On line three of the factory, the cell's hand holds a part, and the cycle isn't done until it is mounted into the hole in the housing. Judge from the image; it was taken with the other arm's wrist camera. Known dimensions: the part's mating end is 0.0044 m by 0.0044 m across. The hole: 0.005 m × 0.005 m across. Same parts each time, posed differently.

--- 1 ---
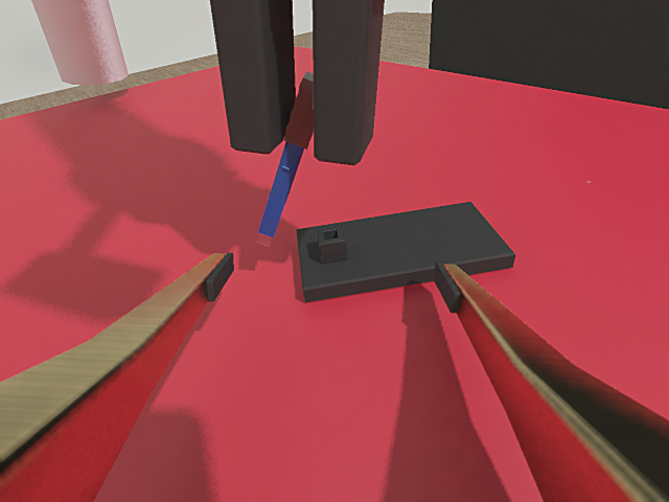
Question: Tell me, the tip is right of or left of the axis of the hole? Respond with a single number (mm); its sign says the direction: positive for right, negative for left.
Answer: -23.3
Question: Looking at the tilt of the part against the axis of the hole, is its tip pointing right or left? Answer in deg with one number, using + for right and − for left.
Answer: -26
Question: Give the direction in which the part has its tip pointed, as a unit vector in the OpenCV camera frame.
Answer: [-0.35, 0.76, 0.55]

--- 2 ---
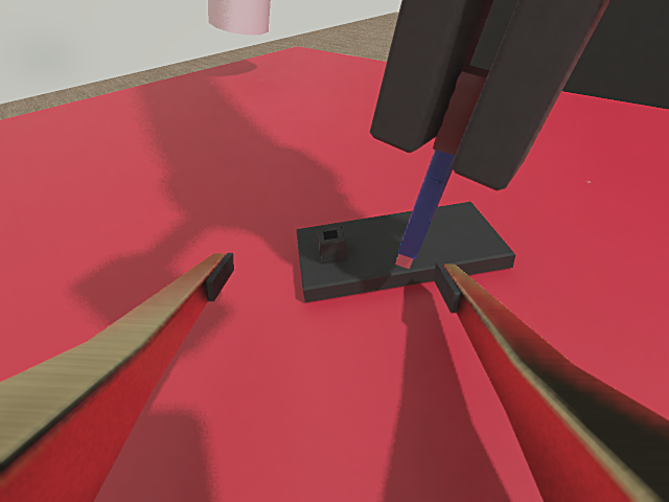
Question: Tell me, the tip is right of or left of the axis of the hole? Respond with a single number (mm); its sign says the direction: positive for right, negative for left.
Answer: 23.2
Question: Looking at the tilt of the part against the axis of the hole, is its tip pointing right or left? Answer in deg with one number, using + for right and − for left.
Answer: -16
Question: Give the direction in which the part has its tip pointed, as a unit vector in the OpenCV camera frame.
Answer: [-0.17, 0.77, 0.62]

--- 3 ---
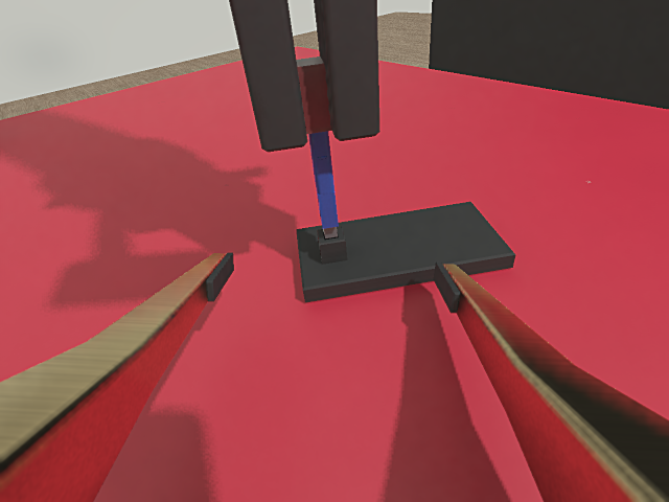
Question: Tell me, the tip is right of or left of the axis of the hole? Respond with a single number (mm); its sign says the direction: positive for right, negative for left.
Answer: 0.0
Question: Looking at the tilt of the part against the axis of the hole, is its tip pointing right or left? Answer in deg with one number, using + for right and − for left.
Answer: 0
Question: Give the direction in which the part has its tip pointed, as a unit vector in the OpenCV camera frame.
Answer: [0.10, 0.79, 0.61]

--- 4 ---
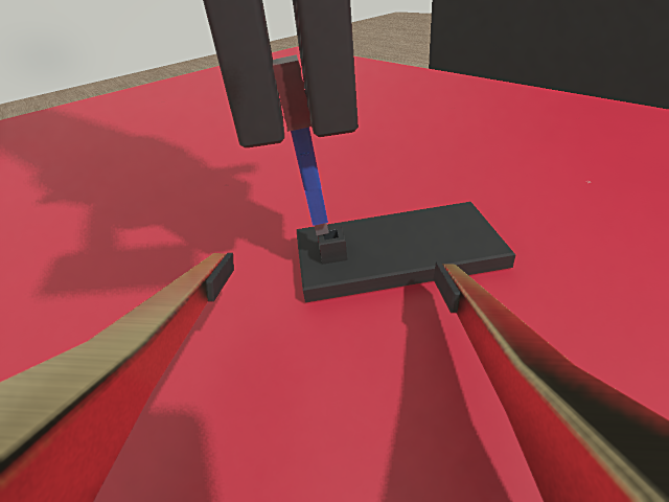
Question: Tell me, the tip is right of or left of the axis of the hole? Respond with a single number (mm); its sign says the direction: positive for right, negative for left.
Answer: -2.9
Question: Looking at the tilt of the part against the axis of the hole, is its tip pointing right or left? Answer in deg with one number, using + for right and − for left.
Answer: 4
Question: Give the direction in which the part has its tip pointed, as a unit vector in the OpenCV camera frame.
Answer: [0.16, 0.80, 0.58]

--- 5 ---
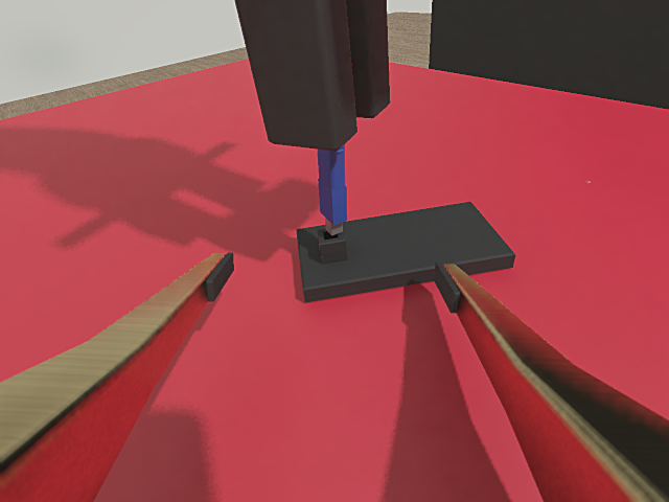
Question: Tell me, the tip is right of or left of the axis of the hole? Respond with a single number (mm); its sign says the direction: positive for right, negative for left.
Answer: 1.4
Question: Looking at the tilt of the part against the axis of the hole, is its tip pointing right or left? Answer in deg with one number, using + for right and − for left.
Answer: -3
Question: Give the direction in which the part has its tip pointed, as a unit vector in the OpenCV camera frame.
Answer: [0.04, 0.80, 0.60]

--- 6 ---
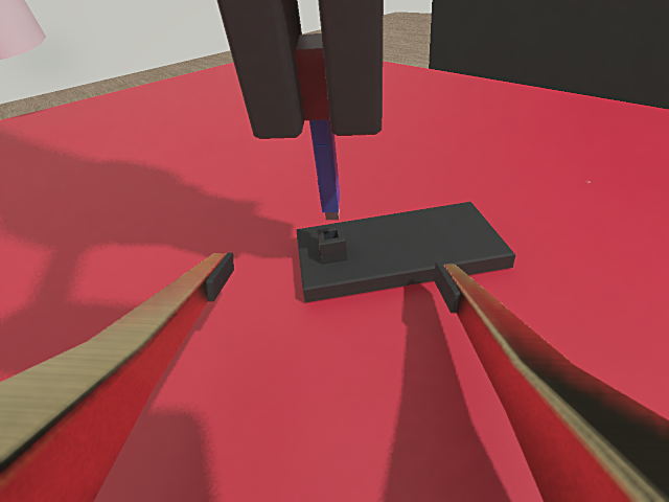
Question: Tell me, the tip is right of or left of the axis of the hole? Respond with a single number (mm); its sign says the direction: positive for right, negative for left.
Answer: 1.5
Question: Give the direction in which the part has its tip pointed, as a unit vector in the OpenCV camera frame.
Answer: [0.09, 0.67, 0.74]

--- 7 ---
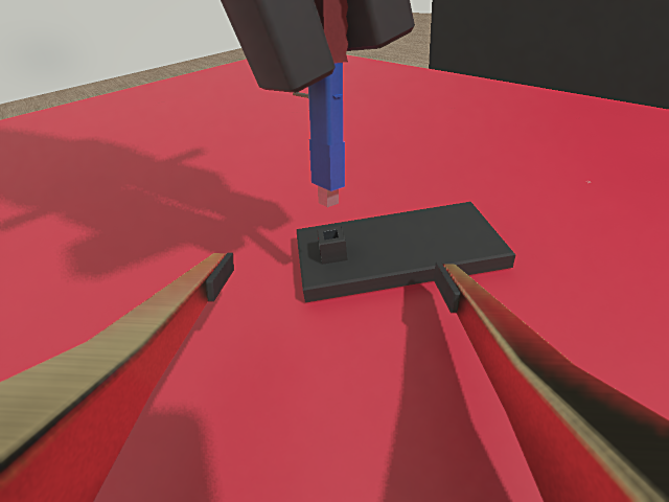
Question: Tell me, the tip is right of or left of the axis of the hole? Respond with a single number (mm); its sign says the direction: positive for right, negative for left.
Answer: 0.5
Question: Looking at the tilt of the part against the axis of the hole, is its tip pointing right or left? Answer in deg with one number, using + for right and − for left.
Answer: -5
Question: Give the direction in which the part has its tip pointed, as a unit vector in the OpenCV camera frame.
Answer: [0.02, 0.87, 0.50]

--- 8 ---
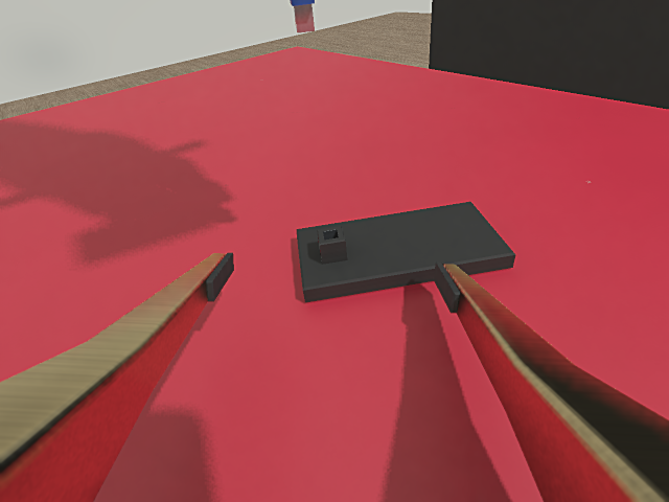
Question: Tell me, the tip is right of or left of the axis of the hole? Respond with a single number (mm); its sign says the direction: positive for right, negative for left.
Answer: 0.0
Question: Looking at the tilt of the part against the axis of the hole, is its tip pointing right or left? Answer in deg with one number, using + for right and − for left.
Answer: 0
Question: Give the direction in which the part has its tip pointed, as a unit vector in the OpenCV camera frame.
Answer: [0.09, 0.79, 0.60]
